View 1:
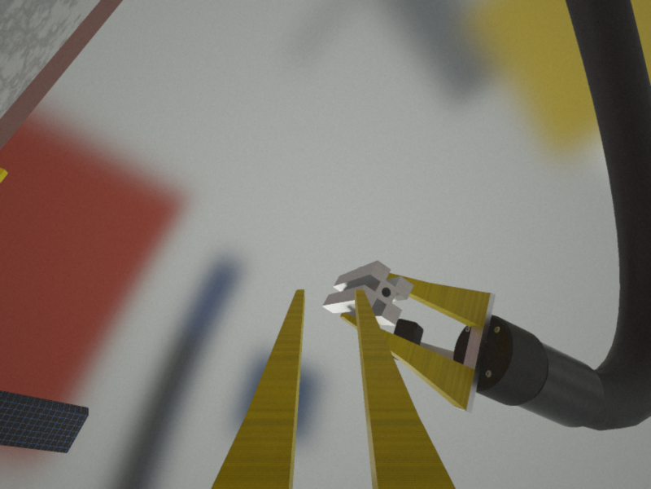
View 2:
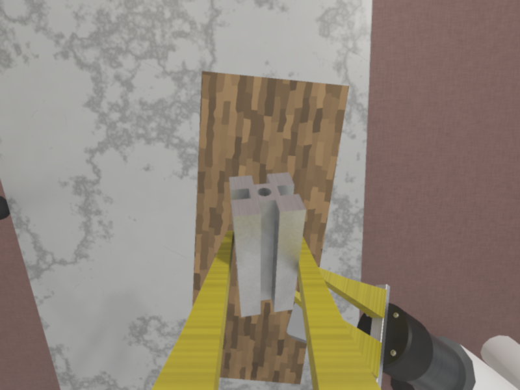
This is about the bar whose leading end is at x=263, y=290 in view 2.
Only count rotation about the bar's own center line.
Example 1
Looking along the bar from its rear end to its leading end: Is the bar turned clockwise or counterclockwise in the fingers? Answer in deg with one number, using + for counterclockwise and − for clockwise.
9
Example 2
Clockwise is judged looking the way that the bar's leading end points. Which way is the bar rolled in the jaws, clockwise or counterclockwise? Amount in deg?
9° counterclockwise
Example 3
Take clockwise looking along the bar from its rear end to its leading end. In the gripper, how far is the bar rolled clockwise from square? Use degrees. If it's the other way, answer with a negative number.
-9
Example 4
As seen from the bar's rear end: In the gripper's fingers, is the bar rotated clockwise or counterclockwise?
counterclockwise
